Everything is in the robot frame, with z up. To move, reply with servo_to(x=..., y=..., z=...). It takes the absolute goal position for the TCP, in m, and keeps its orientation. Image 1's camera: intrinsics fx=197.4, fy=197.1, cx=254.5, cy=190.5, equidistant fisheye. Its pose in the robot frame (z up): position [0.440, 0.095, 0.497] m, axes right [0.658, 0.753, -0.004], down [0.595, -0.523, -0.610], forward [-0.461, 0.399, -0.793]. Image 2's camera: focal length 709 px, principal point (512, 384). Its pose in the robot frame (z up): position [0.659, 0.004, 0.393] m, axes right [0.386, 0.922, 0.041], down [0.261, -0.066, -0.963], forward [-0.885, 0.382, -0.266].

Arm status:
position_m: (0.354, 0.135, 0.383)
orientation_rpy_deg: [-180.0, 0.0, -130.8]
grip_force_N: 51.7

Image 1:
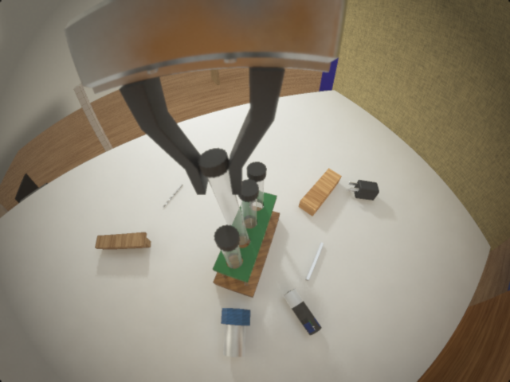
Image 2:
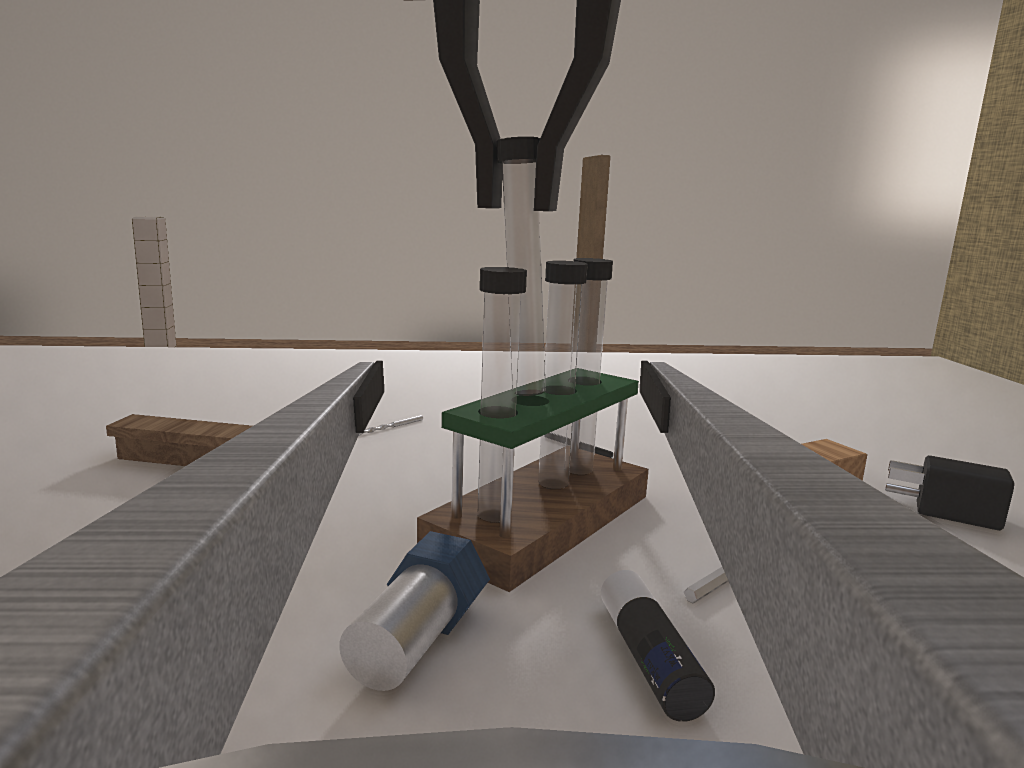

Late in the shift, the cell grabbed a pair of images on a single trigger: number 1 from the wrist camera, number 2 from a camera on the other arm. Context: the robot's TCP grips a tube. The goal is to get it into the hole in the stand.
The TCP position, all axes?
(0.354, 0.135, 0.383)
